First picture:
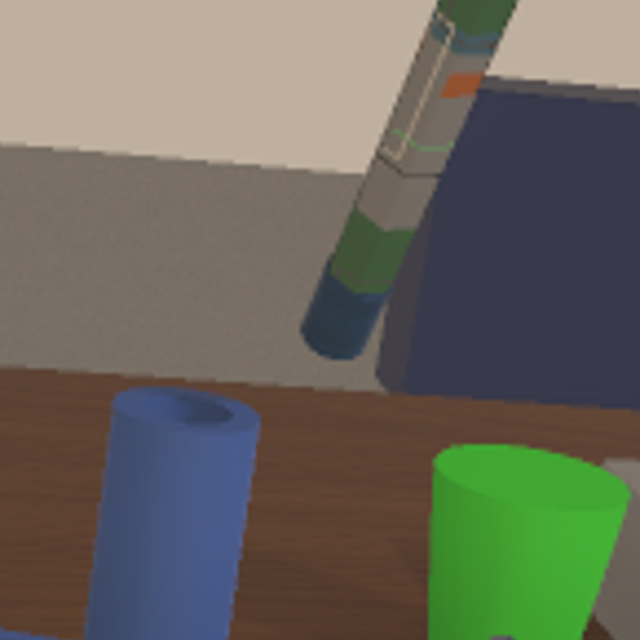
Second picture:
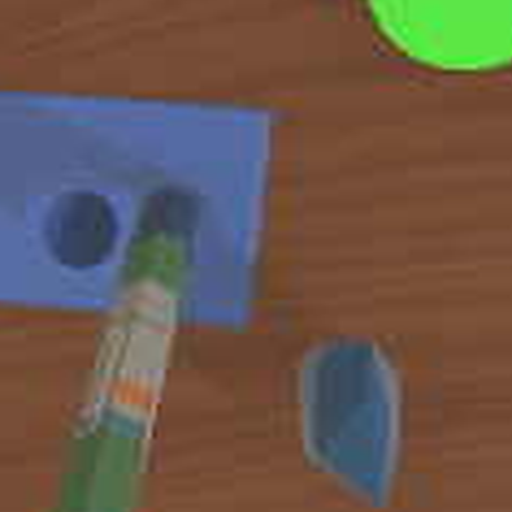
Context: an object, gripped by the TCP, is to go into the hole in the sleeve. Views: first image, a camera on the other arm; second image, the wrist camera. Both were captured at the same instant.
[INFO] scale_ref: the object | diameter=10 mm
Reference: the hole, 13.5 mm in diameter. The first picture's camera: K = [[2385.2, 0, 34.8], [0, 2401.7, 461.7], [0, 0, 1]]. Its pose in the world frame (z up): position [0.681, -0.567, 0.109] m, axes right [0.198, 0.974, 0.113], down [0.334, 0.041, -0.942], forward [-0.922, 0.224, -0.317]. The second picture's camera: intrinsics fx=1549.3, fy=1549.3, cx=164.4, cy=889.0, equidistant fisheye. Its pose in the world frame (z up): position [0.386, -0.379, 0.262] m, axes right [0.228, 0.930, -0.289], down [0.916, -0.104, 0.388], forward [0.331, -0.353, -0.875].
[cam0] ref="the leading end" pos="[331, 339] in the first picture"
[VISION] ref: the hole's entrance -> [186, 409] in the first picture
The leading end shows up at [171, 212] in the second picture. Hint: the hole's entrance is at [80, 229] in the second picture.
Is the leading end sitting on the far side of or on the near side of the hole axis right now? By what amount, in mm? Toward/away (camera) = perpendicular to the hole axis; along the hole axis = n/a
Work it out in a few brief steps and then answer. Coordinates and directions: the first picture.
The first picture: leading end at [331, 339], hole at [186, 409]
The second picture: leading end at [171, 212], hole at [80, 229]
Let g be the gap along the axis, d the offset away from the first picture's camera, and s the offset to the right in the first picture
s ≈ 19.3 mm
In the first picture it looks 13.0 mm out along the axis: 0.96 g + 0.29 d - 0.01 s = 13.0
In the second picture it looks -3.1 mm across the axis (down is positive): -1.0 d + 0.06 s = -3.1
Solving: g = 12.5 mm, d = 4.3 mm
Final answer: 4.3 mm to the far side

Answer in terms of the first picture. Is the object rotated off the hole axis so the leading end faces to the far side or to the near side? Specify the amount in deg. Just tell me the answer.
31° to the far side
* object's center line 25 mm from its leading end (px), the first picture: [383, 218]
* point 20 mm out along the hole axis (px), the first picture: [205, 276]
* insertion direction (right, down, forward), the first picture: [-0.11, 0.94, 0.32]
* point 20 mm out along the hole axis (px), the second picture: [37, 229]
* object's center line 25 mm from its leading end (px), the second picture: [148, 296]
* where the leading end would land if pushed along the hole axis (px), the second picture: [192, 213]
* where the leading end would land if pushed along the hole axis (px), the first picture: [318, 420]
